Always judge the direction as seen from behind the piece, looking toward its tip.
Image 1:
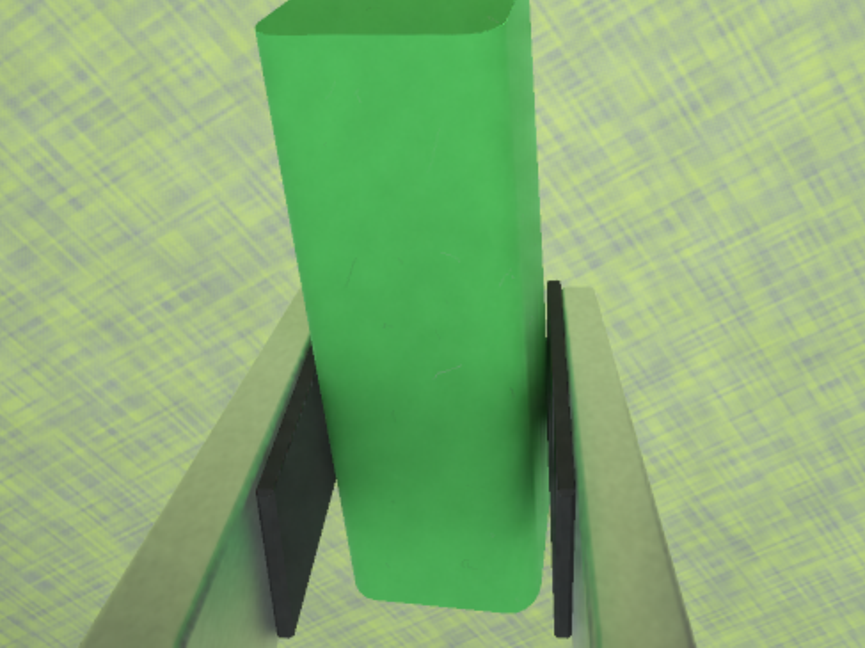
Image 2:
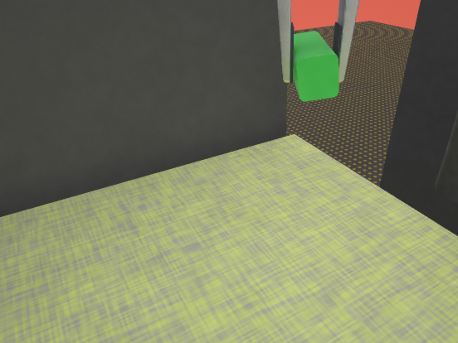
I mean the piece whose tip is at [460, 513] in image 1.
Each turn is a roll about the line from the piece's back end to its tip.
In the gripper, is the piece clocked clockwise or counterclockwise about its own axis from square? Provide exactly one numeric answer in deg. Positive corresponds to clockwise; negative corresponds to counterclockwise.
7

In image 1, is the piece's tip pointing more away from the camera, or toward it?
Away

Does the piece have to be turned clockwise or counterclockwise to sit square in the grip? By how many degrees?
7° counterclockwise
